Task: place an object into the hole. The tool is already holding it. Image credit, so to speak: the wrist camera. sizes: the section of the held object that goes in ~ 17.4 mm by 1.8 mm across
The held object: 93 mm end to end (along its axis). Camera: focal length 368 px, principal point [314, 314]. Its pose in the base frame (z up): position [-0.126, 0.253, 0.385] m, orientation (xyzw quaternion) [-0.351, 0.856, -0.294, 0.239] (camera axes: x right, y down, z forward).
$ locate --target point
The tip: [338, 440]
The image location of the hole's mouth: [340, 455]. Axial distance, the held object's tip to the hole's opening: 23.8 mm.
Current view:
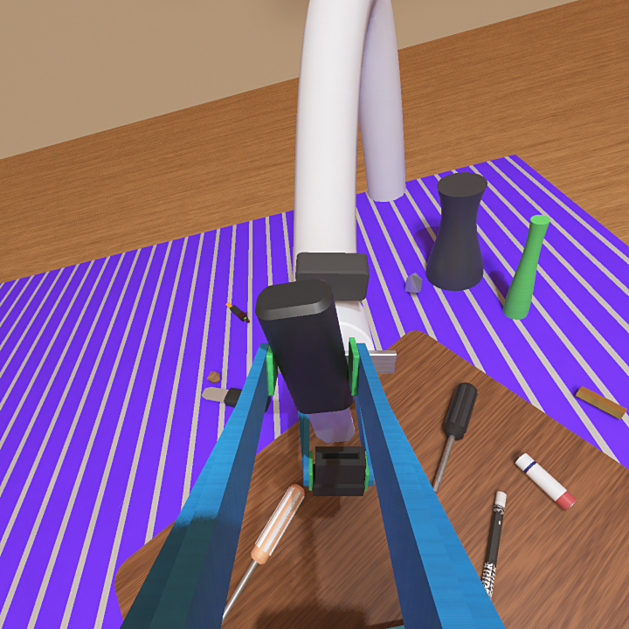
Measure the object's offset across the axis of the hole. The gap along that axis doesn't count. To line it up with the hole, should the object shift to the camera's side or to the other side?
the other side

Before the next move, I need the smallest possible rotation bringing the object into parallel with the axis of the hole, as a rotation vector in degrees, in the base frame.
[9, -6, 0]

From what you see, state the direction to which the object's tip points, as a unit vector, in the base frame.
[-0.01, 0.03, -1.00]

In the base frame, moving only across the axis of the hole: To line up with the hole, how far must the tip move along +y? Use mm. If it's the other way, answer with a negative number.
-5

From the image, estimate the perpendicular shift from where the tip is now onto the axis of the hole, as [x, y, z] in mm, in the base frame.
[1.6, -4.7, -0.8]

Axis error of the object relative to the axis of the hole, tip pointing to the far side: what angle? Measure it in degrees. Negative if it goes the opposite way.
3

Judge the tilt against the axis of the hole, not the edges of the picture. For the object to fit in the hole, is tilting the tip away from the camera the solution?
No

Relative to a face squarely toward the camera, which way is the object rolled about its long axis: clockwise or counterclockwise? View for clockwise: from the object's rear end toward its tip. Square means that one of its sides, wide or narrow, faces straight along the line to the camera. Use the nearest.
Clockwise

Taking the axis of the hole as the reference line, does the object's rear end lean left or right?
Left

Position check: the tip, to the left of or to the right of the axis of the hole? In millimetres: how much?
Left, 2 mm

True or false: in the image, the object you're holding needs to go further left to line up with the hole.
False

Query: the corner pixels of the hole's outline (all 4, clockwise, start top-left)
[322, 452], [358, 452], [358, 458], [322, 458]

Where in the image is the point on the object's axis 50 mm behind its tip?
[318, 379]

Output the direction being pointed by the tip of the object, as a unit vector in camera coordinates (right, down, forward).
[0.19, 0.69, 0.70]

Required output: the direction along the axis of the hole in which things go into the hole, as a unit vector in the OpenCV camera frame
[0.00, 0.72, 0.69]

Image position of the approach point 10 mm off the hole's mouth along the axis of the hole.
[341, 446]

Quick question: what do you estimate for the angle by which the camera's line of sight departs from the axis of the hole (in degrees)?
26°

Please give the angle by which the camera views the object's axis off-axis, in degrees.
27°

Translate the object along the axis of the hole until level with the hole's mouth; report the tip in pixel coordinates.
[335, 463]
